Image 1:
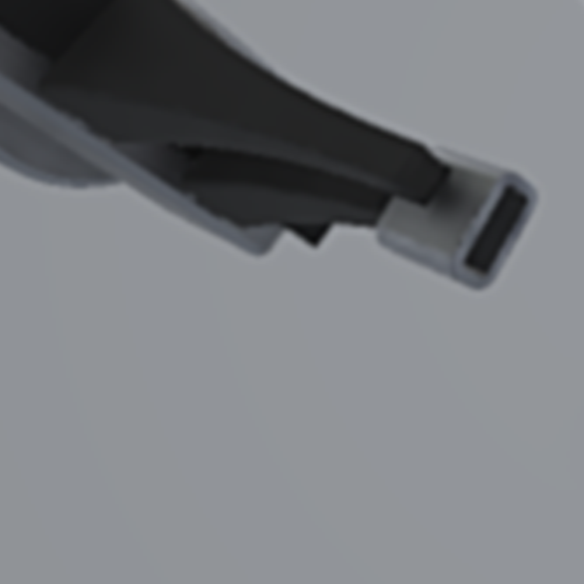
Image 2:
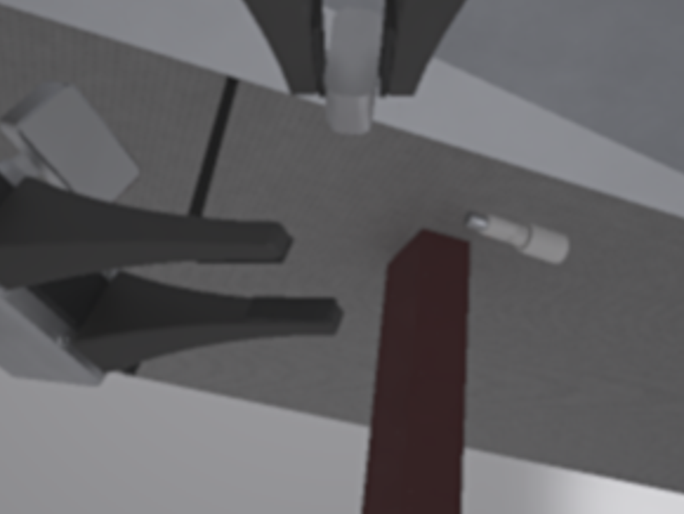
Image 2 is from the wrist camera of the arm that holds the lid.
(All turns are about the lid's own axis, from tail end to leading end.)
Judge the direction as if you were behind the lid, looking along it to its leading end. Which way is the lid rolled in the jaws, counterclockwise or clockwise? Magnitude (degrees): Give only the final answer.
Clockwise, 6 degrees
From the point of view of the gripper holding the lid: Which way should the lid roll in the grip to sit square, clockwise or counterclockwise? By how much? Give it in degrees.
Counterclockwise, 6 degrees
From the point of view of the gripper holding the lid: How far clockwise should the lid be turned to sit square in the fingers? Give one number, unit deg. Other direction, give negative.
-6
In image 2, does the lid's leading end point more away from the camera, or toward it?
Away
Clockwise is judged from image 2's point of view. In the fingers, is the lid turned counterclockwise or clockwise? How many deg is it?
Clockwise, 6 degrees
